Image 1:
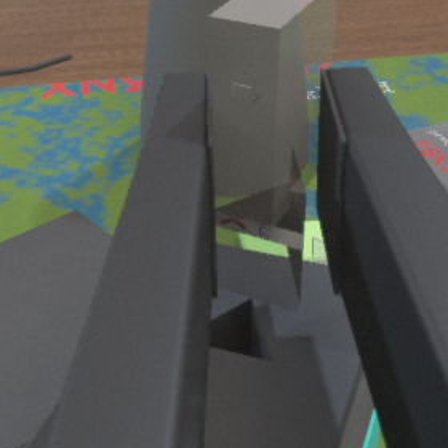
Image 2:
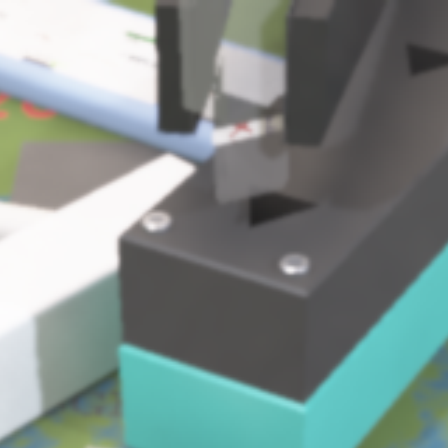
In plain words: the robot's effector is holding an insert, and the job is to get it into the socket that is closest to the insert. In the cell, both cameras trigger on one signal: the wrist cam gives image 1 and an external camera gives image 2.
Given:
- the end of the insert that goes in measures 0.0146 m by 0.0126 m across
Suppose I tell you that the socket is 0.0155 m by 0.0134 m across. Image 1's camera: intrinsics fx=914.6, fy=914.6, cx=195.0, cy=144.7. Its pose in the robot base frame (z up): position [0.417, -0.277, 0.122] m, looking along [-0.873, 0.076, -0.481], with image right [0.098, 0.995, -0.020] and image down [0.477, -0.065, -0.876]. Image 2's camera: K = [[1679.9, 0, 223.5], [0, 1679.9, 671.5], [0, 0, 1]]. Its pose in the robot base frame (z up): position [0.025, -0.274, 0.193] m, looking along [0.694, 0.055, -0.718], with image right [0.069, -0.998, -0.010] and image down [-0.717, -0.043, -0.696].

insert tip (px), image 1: [265, 286]
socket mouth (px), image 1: [233, 331]
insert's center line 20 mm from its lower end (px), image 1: [269, 177]
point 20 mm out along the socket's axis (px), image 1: [233, 224]
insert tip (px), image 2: [243, 187]
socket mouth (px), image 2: [273, 205]
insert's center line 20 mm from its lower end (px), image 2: [241, 83]
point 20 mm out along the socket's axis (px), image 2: [274, 105]
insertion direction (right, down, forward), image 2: [0.01, 0.70, 0.72]
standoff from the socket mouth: 5.7 mm
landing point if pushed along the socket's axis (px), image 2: [243, 214]
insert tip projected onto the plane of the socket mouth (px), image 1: [265, 315]
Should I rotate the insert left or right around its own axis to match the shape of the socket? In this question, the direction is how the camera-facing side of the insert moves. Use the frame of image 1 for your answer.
right
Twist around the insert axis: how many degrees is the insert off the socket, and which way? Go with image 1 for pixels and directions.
6.5°, clockwise
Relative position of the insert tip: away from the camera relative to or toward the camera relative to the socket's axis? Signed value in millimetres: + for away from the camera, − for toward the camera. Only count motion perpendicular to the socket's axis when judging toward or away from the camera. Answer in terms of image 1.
+4.2
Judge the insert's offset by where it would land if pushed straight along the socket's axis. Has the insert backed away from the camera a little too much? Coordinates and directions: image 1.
Yes
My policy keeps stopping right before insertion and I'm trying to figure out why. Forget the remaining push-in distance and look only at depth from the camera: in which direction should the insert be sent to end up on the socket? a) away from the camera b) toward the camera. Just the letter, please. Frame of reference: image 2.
a
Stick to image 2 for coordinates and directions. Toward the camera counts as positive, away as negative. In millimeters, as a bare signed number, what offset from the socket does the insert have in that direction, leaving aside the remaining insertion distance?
3.1
